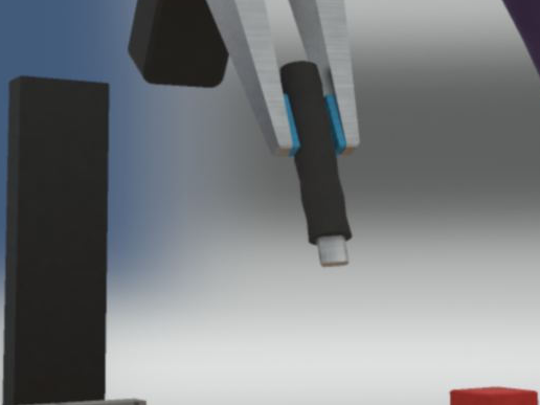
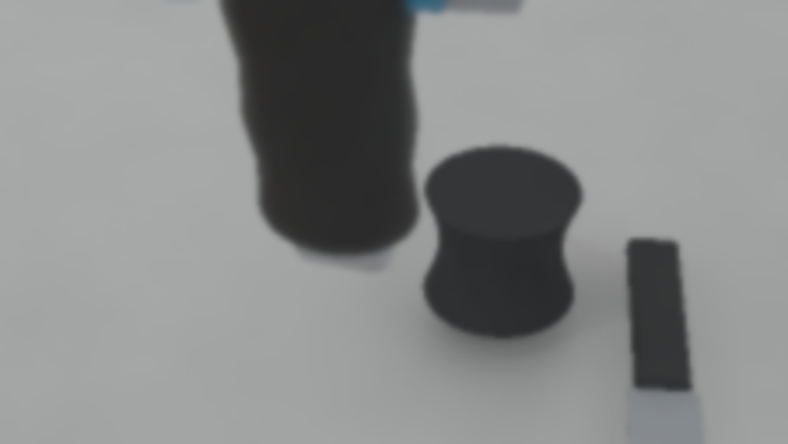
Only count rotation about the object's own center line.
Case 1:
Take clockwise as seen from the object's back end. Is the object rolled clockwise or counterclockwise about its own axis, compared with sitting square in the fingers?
clockwise
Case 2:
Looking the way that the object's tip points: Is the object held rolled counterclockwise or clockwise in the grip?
clockwise
